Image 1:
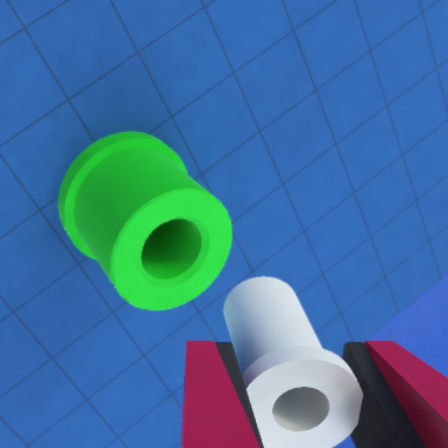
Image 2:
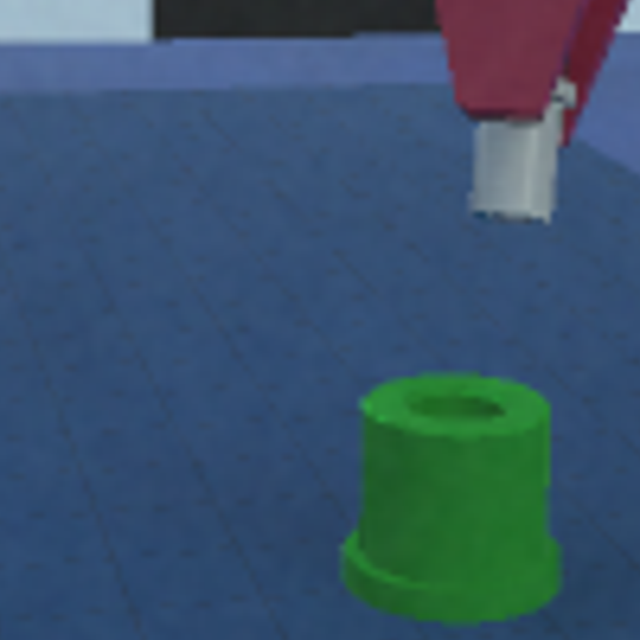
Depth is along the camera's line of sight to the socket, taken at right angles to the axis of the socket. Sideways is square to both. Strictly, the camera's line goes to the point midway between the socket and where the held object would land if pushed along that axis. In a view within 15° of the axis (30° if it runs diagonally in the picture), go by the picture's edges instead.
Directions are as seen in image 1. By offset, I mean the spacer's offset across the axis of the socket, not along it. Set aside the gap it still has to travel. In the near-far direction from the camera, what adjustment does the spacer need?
Move it farther from the camera.
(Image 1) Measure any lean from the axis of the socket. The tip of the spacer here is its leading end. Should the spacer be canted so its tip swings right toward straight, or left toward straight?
Left
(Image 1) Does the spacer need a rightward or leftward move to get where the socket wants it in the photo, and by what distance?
Leftward, 3.6 mm
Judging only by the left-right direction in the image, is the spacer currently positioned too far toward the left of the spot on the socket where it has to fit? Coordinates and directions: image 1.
No
